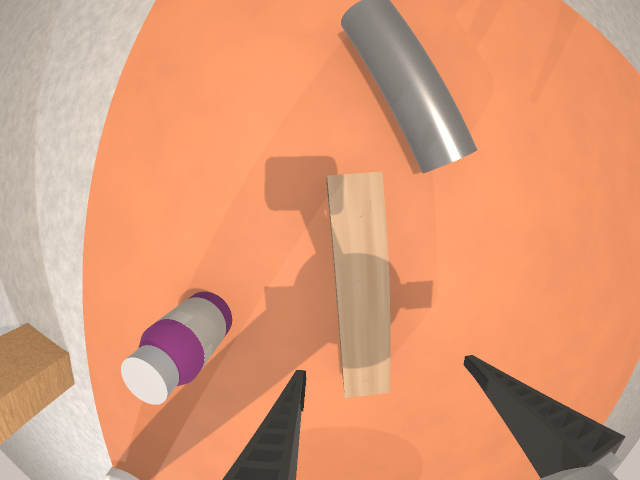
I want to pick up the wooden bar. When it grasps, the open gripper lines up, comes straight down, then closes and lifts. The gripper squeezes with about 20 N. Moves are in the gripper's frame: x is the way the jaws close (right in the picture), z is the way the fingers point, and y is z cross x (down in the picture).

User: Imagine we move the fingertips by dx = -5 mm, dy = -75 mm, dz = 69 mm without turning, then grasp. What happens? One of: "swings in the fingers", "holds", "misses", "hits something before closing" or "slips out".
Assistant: holds

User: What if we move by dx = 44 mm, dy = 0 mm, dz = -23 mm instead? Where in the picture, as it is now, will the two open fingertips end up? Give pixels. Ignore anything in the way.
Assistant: (422, 399) and (560, 364)

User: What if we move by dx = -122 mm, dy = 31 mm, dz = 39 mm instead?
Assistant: (138, 365) and (232, 378)
